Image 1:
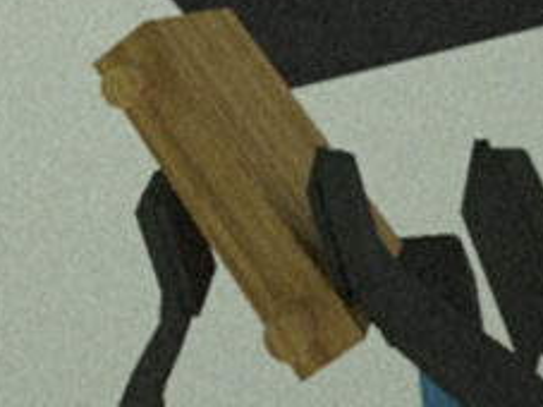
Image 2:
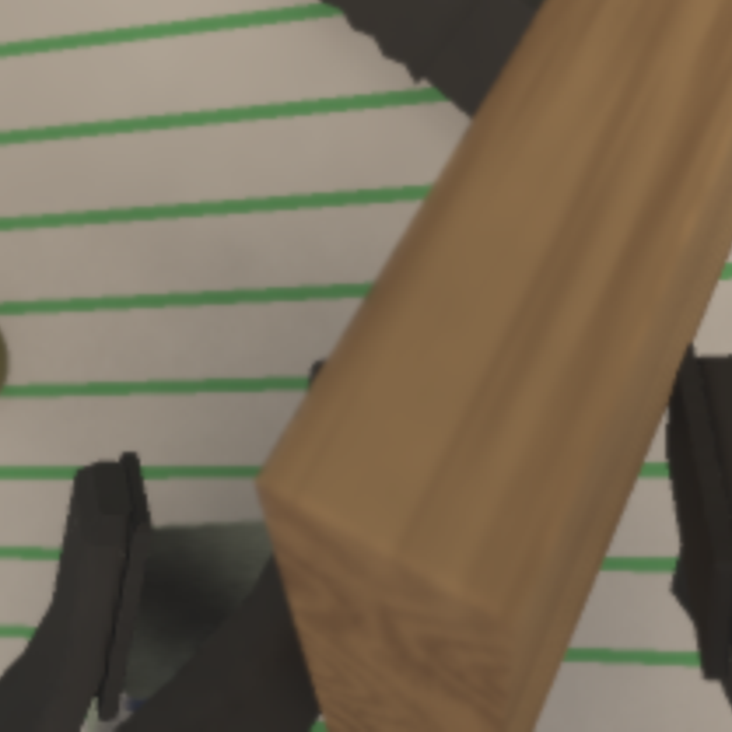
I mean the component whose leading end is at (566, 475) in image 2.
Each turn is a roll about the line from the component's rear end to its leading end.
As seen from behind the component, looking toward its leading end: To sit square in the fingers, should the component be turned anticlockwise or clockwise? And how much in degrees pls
anticlockwise, 27°

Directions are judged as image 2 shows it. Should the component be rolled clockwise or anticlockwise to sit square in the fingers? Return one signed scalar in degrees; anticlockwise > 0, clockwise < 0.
27
